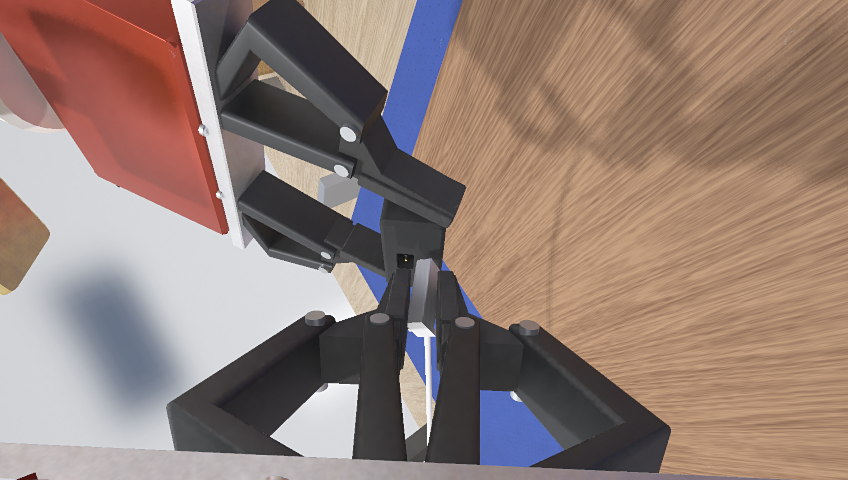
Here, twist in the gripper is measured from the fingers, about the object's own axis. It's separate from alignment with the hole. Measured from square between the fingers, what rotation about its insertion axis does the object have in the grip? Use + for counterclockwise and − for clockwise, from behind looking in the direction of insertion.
25°

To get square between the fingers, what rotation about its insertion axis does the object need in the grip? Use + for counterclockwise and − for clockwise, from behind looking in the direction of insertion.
-25°

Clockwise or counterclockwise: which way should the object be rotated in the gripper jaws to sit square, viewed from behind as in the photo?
Clockwise

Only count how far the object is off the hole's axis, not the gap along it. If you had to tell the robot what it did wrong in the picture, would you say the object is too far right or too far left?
I'd say it's too far right.

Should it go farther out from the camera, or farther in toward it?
Farther out from the camera, 4.7 mm.

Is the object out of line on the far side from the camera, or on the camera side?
On the camera side, 4.7 mm.

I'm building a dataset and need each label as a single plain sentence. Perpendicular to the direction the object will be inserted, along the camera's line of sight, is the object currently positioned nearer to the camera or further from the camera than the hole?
It is positioned nearer to the camera.

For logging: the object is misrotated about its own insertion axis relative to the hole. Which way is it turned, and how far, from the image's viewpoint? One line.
counterclockwise 25 degrees

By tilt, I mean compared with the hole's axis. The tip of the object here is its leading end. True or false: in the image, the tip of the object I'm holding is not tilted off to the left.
True

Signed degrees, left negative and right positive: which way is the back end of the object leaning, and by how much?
-3°
